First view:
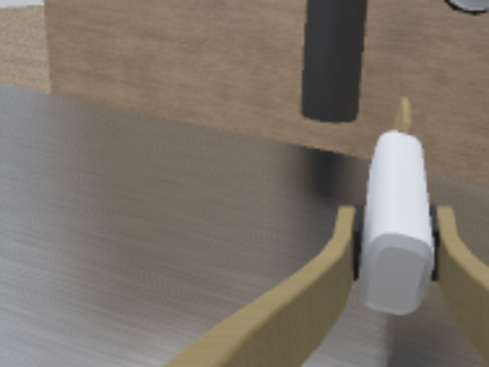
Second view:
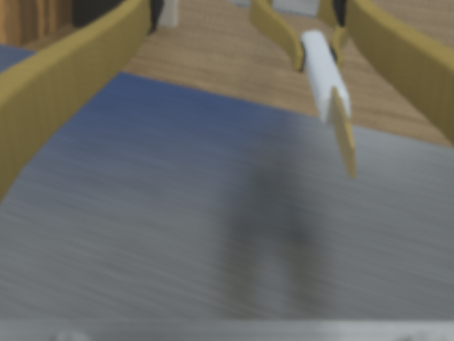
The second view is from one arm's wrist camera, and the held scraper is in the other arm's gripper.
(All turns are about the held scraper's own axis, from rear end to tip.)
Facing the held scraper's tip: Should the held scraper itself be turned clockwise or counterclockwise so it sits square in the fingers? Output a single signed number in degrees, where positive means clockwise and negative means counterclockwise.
16

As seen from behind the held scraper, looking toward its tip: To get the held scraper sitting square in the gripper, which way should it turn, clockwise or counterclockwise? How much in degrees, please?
counterclockwise, 16°
